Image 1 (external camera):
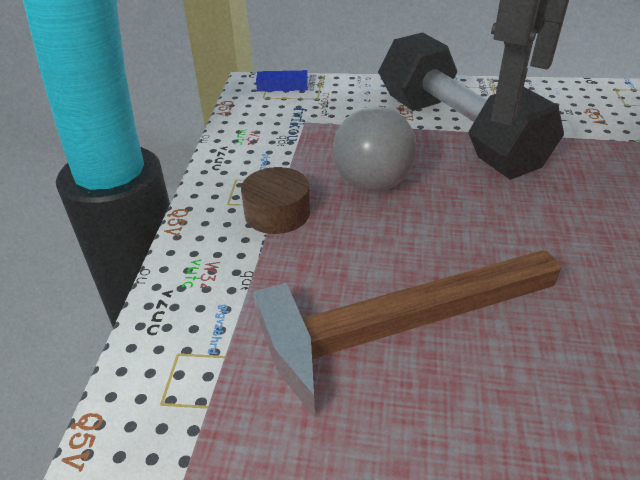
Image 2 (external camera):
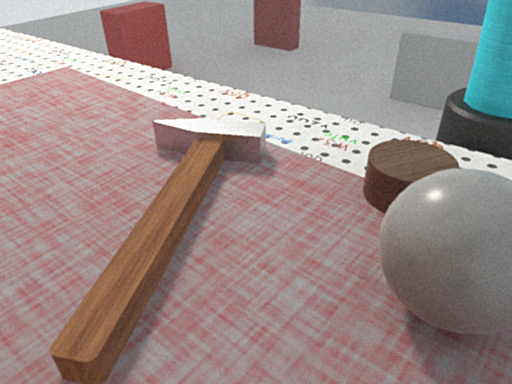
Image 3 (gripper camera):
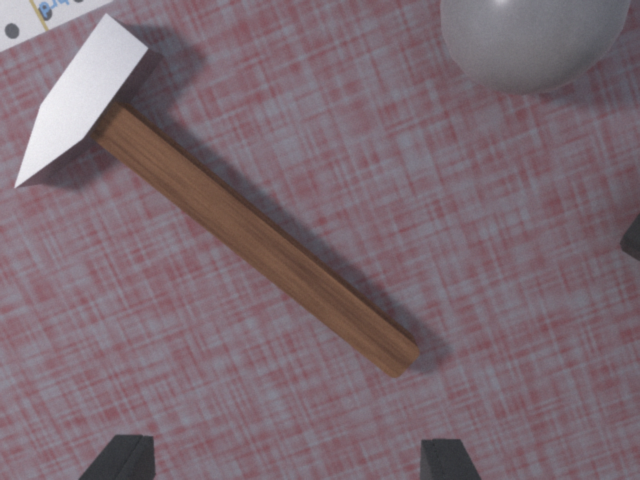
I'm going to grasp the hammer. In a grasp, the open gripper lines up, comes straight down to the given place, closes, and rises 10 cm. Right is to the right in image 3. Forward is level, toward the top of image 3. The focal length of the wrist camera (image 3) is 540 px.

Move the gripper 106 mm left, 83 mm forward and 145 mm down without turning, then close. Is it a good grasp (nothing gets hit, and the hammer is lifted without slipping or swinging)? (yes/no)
yes

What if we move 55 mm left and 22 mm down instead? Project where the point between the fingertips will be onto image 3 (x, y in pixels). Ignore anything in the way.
(93, 406)

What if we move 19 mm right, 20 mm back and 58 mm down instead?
(356, 412)

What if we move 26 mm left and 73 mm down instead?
(232, 340)
